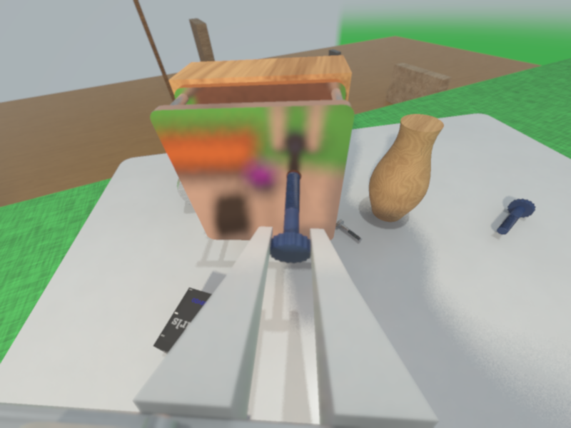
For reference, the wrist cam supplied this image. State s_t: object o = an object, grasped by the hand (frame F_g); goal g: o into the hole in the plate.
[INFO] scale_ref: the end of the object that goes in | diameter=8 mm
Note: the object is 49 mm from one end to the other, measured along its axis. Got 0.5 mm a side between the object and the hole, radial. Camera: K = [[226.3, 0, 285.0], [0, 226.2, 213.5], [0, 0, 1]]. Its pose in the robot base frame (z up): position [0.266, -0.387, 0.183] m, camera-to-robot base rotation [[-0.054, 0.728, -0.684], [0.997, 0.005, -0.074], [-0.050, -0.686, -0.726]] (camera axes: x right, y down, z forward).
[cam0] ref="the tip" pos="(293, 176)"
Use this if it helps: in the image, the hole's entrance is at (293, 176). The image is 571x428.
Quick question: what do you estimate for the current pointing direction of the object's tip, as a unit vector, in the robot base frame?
[-0.99, 0.00, 0.12]
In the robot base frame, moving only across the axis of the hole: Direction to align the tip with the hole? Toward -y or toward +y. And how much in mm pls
+y, 0.2 mm
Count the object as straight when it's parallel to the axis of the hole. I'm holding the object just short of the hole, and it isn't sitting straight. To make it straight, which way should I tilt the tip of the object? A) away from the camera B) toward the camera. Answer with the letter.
A
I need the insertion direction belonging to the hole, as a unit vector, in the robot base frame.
[-1.00, 0.00, 0.00]
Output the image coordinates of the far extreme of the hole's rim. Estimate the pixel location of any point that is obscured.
(293, 182)
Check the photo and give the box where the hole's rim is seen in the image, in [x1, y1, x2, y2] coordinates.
[286, 170, 301, 182]
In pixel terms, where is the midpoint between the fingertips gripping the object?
(291, 231)
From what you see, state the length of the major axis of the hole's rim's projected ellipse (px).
15 px
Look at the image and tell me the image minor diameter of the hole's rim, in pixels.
12 px
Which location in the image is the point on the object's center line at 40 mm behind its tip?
(291, 236)
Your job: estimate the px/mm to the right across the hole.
1.7
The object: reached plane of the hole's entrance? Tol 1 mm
yes
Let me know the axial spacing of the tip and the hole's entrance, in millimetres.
0.6 mm
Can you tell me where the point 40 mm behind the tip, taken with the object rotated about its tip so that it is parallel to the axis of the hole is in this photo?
(290, 230)
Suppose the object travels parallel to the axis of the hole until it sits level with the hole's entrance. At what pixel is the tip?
(293, 176)
